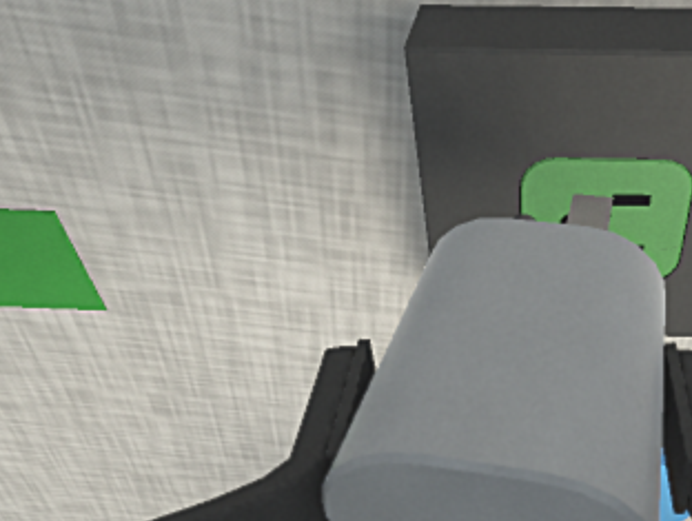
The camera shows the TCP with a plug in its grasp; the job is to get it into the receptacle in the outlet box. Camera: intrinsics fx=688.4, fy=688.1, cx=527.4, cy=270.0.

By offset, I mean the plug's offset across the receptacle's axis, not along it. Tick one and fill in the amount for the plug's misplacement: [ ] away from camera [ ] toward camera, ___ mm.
Toward camera, 16 mm
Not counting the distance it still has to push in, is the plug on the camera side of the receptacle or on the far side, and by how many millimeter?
On the camera side, 16 mm.
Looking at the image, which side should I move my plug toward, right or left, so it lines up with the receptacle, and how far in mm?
Right, 8 mm
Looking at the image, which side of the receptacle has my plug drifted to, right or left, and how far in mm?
Left, 8 mm
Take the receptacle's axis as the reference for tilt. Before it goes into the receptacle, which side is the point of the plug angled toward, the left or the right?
It's angled toward the right.
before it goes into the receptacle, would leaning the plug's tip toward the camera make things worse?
no
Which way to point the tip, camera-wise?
Toward the camera.
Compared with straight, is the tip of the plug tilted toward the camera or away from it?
The tip is tilted 3.7° away from the camera.
